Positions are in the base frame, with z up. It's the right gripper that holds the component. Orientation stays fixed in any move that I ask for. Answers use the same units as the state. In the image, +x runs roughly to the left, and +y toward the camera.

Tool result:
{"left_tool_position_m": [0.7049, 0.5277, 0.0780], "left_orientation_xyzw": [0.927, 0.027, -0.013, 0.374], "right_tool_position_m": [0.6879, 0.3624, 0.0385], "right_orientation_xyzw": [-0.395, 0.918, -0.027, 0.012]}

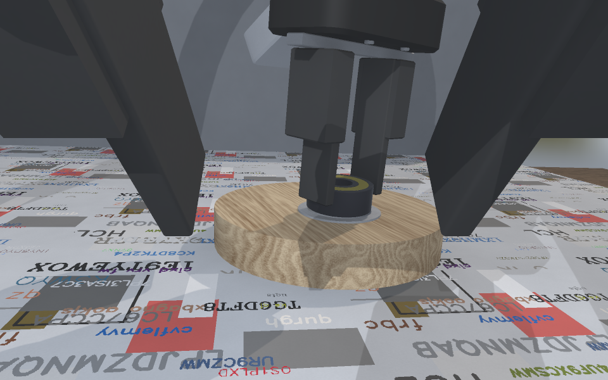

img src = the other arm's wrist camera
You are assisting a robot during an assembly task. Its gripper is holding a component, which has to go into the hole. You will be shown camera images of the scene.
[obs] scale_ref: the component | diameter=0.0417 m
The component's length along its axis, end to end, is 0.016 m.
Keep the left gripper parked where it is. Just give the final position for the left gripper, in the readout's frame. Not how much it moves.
[0.7049, 0.5277, 0.0780]
